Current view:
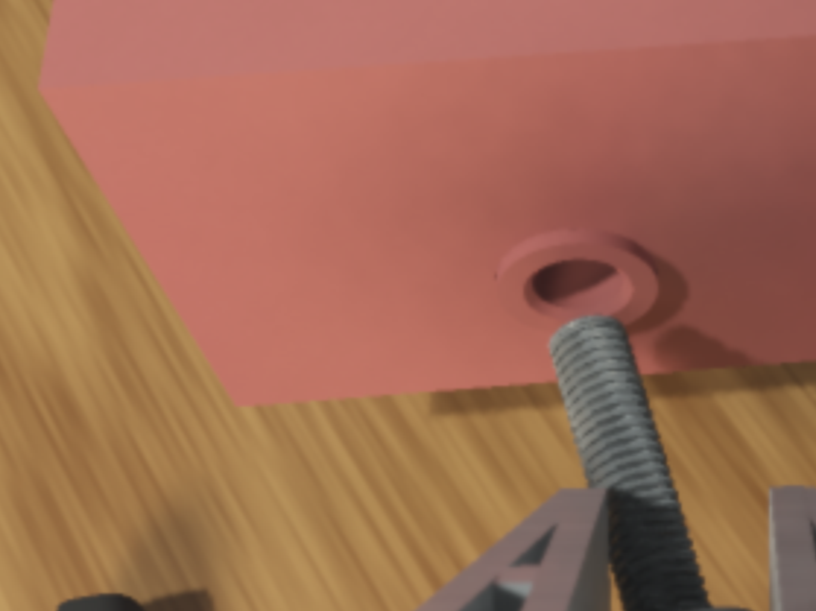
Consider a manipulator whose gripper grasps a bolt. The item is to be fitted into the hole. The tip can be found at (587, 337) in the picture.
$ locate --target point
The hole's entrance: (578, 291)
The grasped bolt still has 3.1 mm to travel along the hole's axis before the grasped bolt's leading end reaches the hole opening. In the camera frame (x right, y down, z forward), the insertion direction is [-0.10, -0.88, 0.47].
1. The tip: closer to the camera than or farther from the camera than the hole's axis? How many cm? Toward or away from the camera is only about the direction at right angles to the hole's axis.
farther, 0.34 cm

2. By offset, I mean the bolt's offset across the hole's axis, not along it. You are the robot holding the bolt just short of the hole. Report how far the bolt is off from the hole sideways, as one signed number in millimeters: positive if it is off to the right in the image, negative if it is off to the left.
+0.6 mm

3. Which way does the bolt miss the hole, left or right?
right

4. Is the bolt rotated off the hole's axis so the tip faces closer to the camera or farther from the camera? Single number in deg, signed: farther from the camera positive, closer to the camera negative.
+1
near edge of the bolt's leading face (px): (585, 314)
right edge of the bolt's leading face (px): (625, 329)
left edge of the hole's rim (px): (532, 293)
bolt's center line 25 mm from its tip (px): (653, 561)
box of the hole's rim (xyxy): [532, 264, 623, 316]
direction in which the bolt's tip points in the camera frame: [-0.29, -0.84, 0.45]
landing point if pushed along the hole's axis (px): (585, 311)
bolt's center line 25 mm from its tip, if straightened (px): (599, 571)
